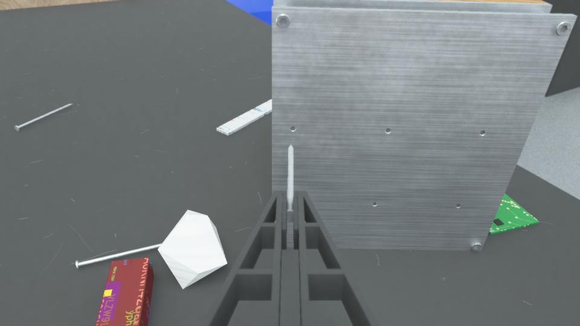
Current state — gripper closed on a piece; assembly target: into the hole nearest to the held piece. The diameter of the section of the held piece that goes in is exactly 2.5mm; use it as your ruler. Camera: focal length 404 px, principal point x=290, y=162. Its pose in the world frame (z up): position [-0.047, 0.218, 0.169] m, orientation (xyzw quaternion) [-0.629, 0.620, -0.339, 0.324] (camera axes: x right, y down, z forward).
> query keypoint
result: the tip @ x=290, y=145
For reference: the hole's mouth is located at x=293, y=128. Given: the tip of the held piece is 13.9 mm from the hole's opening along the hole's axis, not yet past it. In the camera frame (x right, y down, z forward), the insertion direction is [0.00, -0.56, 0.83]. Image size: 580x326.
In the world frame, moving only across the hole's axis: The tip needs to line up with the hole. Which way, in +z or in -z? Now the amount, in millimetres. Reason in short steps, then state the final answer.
Move right ≈ 1.2 mm, along [0.00, -1.00, 0.03]
Move away from the camera ≈ -2.3 mm, along [0.00, -0.03, -1.00]
z: 1.2 × 0.03 + -2.3 × -1.0 = 2.3 mm
=> 2.3 mm +z
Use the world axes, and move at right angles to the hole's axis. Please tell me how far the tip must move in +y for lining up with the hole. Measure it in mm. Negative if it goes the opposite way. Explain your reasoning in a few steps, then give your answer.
Move right ≈ 1.2 mm, along [0.00, -1.00, 0.03]
Move away from the camera ≈ -2.3 mm, along [0.00, -0.03, -1.00]
y: 1.2 × -1.0 + -2.3 × -0.03 = -1.1 mm
=> -1.1
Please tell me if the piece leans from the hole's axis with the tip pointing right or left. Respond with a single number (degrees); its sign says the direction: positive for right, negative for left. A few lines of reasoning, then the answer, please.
Tip at x=290, y=145
50 mm back along its center line: x=290, y=197
If it were straight, that would be at x=290, y=205
The difference has a component of 0.5 px left
At about 2.33 px/mm, that's 0.5 / 2.33 = 0.2 mm
Its rear end leans asin(0.2 / 50) = 0° that way
=> 0
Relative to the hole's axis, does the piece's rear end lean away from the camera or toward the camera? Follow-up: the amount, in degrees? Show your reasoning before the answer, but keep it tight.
Tip at x=290, y=145
50 mm back along its center line: x=290, y=197
If it were straight, that would be at x=290, y=205
The difference has a component of 8.5 px toward the camera
At about 1.81 px/mm, that's 8.5 / 1.81 = 4.7 mm
Its rear end leans asin(4.7 / 50) = 5° that way, so its tip points away from the camera
=> 5° toward
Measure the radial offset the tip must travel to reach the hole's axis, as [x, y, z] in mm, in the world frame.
[0.0, -1.1, 2.4]
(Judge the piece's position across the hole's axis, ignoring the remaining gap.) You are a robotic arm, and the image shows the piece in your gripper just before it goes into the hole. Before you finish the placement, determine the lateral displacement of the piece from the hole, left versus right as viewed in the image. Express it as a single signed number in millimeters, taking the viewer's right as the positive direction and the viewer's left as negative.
-1.2 mm
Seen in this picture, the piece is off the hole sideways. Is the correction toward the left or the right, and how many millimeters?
Toward the right, 1.2 mm
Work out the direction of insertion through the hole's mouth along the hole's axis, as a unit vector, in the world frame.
[1.00, 0.00, 0.00]
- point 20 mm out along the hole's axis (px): x=293, y=147
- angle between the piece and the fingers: 1°
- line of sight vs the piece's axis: 26°
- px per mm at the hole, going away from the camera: 1.6
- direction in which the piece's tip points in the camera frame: [0.01, -0.48, 0.88]
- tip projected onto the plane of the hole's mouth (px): x=290, y=132
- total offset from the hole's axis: 2.6 mm
